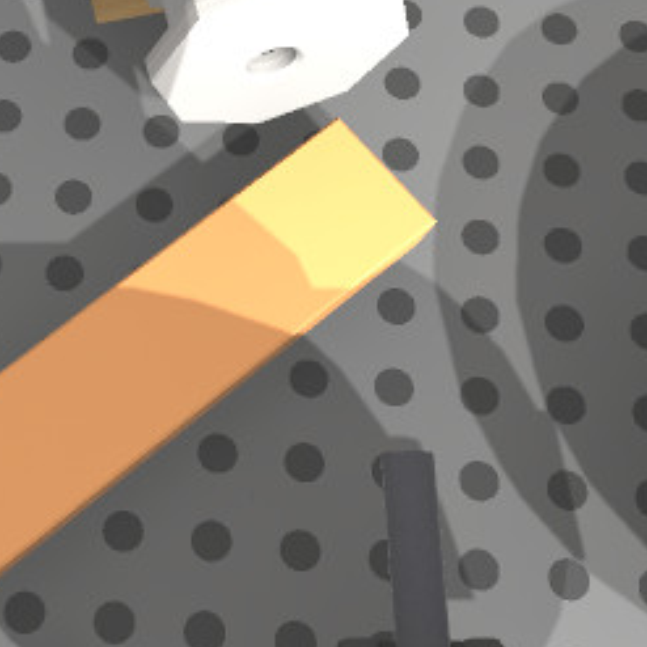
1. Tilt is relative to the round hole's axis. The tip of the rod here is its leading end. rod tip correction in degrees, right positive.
-11

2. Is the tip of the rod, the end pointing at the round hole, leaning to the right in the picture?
Yes

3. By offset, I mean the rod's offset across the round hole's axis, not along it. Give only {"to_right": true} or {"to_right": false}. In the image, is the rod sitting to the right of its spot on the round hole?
{"to_right": true}

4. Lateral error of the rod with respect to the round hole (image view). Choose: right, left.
Right

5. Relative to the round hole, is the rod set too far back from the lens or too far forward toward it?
Too far back from the lens, 2 mm.

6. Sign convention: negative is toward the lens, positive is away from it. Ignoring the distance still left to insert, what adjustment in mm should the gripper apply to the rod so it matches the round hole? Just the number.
-2

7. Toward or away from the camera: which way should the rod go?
Toward the camera
